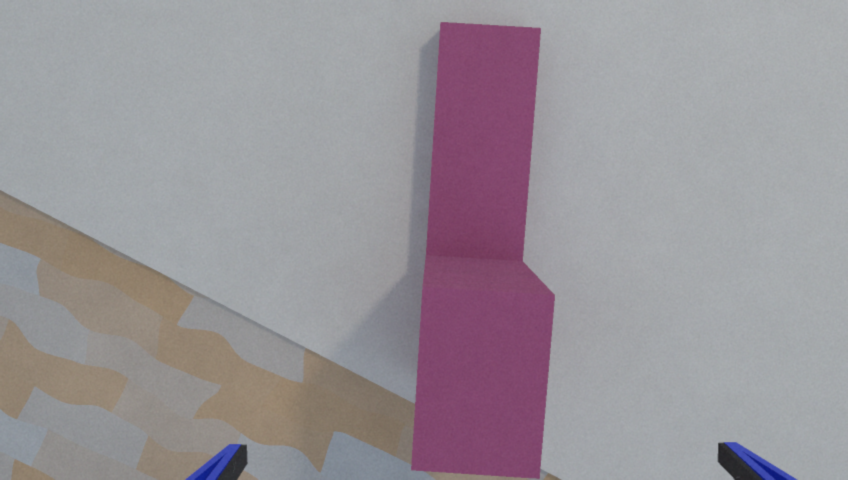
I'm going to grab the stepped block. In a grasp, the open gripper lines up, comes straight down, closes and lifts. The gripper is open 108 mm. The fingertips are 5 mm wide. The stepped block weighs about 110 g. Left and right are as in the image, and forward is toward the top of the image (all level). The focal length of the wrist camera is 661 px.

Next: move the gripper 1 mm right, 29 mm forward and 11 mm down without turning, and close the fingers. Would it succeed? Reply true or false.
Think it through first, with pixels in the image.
Open fingertips: (261, 321) and (708, 318)
Their height above the table: 65 mm
Way in: clear.
The fingers overlap it by 4 mm from their tips.
Width at the pads: 31 mm
Once gripped, the pads press on it head-on.
Weight: about 110 g
Center of mass: (475, 300), 3 mm horizontally from the middle of where it's gripped
The pads can hold that.
Answer: true

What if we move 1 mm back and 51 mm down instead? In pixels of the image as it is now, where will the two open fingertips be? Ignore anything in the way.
(294, 385) and (646, 383)

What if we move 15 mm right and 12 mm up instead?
(300, 477) and (810, 476)
